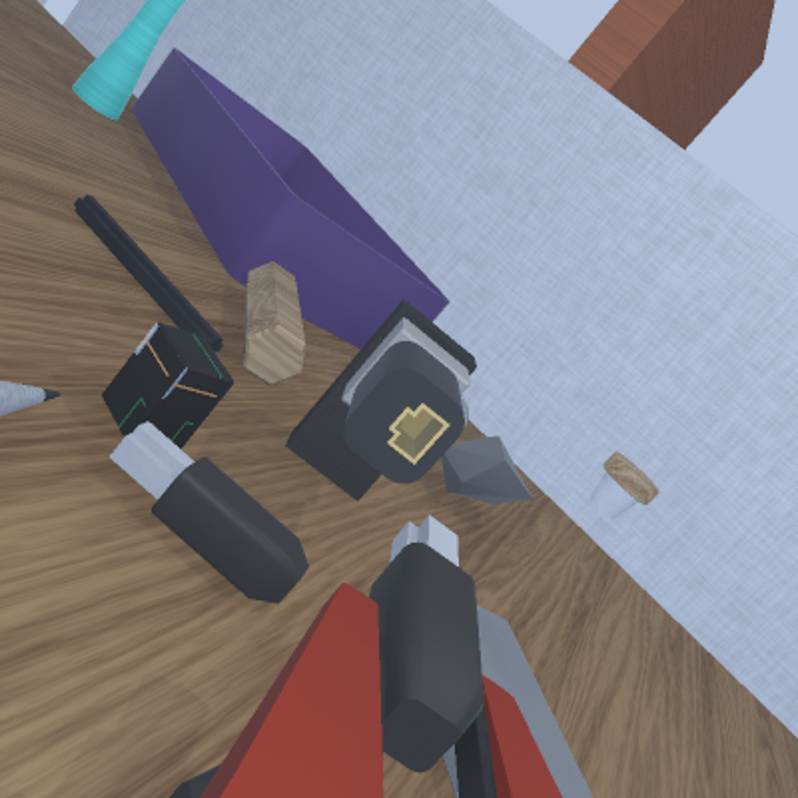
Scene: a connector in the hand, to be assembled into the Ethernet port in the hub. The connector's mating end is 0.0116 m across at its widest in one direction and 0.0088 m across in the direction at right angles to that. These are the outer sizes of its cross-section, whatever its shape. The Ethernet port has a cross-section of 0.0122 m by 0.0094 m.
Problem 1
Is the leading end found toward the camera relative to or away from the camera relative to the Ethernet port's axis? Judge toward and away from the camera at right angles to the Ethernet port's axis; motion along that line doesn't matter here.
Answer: Away

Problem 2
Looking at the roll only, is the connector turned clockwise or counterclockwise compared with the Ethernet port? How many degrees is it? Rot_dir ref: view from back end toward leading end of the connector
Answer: 2° counterclockwise

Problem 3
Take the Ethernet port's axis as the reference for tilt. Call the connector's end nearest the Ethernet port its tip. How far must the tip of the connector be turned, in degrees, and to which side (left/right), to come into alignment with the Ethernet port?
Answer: 2 degrees, left
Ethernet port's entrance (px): (418,433)
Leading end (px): (424,546)
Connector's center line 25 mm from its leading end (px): (420,621)
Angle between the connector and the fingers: 2°
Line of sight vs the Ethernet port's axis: 19°
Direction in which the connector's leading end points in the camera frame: [0.05, -0.26, 0.96]
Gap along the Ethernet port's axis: 60 mm
